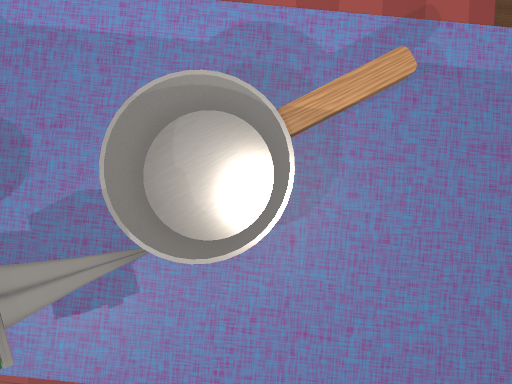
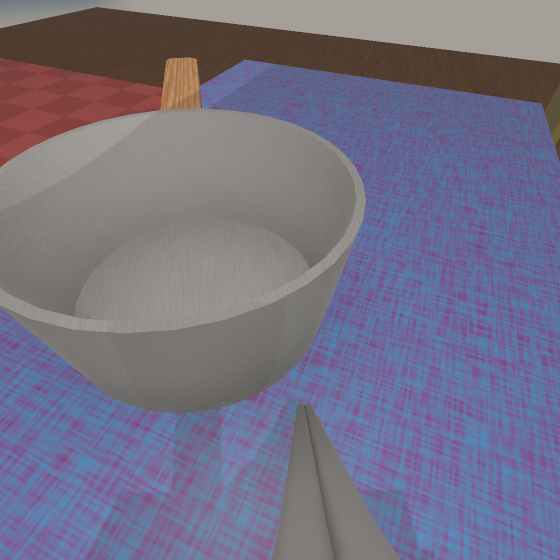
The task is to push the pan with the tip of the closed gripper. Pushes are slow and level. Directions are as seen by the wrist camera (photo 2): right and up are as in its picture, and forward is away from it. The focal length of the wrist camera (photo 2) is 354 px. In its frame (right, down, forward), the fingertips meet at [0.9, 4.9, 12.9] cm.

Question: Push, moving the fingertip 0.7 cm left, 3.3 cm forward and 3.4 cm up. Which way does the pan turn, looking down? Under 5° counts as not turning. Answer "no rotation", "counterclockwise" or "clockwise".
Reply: counterclockwise

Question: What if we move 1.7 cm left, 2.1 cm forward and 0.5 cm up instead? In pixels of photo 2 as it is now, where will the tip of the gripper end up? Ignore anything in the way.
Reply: [259, 384]
